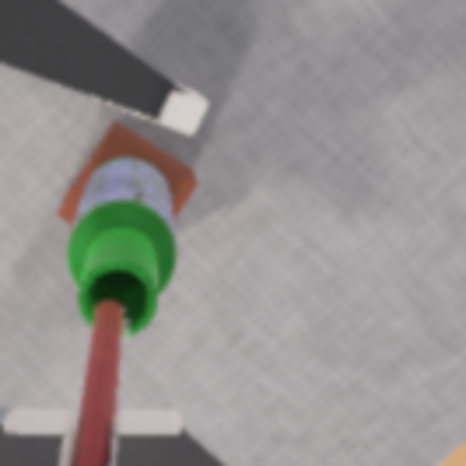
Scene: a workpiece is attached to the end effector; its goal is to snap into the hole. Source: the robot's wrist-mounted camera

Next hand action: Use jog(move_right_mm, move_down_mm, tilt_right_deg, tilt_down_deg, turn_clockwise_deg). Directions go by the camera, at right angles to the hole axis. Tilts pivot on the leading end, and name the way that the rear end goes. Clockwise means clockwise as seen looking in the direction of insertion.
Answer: jog(1.4, -1.3, 0, 0, 0)
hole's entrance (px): [117, 300]
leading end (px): [108, 314]
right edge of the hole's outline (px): [150, 300]
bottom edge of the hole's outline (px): [118, 330]
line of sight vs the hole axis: 14°
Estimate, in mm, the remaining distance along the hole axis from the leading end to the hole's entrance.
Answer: Unclear from nearly end-on: about 0 to 20 mm. A look from the side would settle it.
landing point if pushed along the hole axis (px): [109, 307]
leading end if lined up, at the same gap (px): [117, 307]
